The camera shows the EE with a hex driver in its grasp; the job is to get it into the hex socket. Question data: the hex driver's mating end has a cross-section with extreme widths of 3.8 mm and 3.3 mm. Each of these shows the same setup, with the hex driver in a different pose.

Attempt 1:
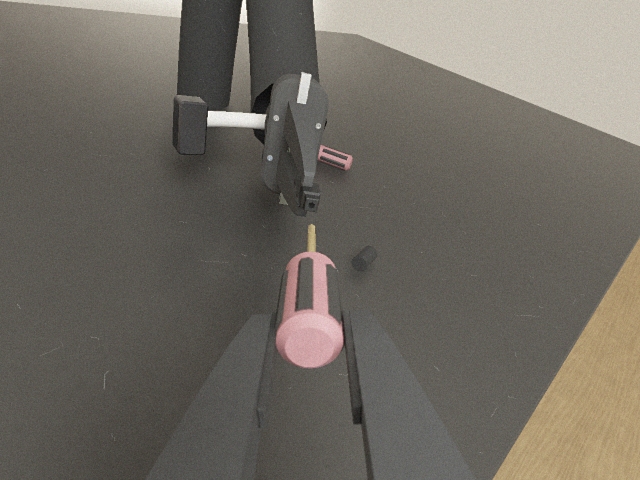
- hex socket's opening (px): [311, 205]

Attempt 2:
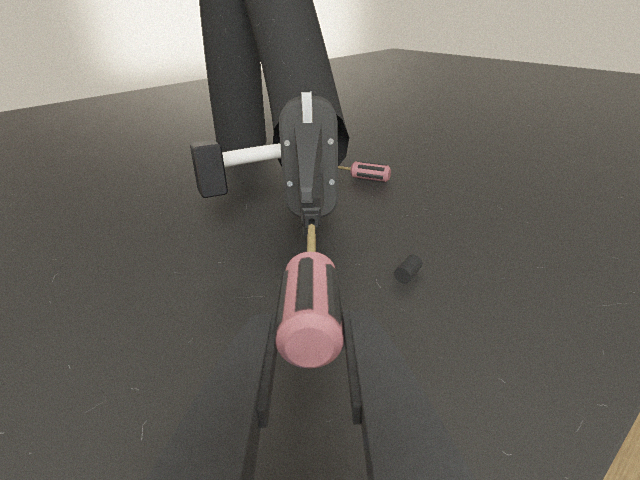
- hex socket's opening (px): [311, 221]

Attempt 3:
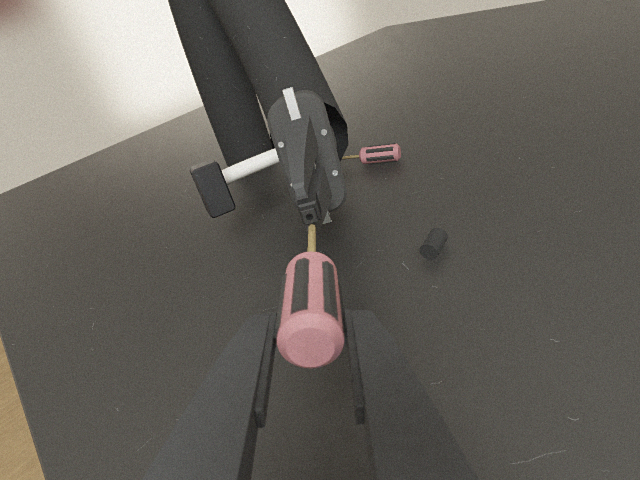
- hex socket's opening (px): [309, 216]

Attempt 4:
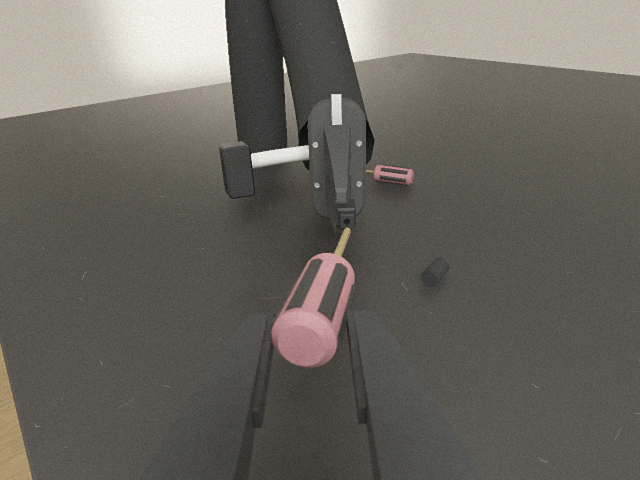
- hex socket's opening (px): [346, 221]

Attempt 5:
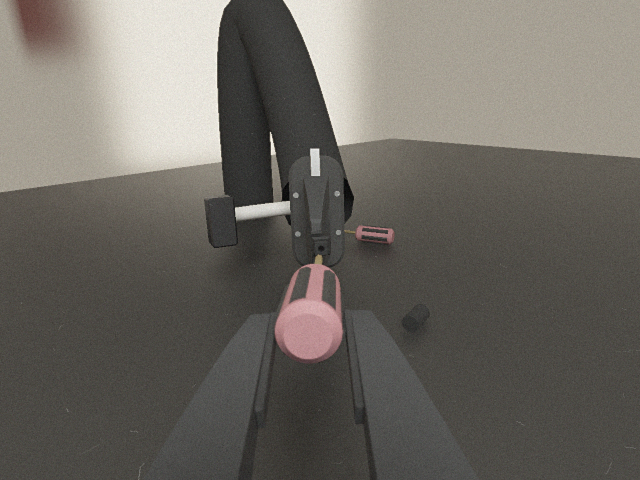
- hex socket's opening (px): [321, 248]

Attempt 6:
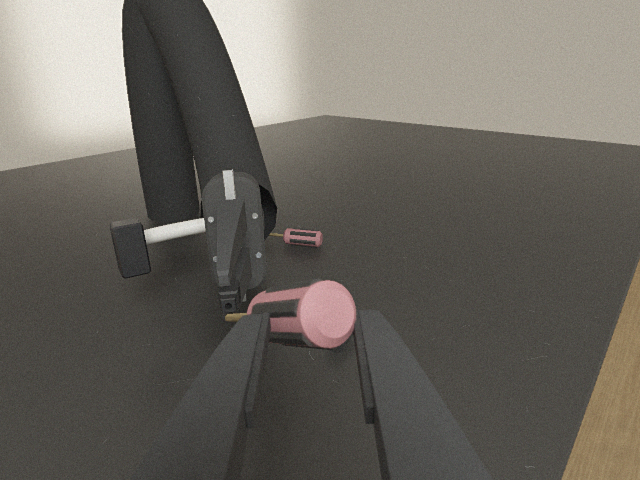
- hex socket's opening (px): [228, 306]

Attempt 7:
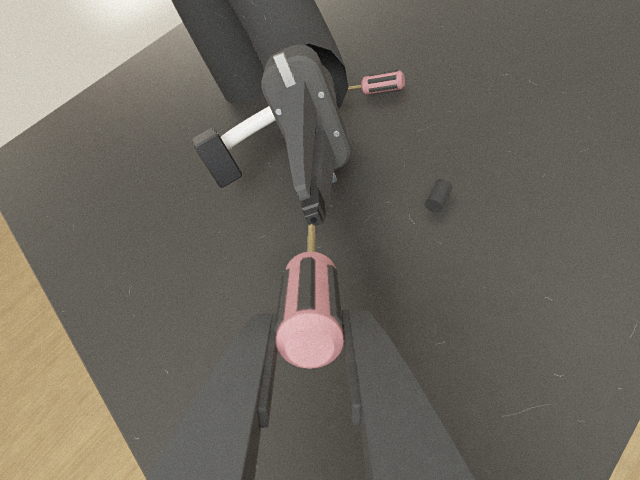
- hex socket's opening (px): [313, 220]

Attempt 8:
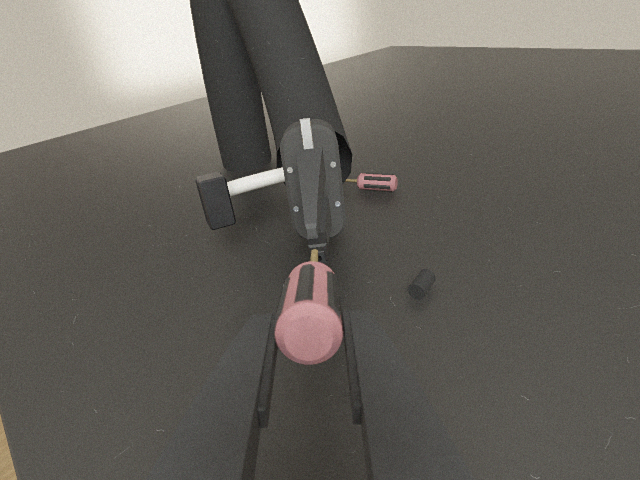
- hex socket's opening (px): [318, 258]
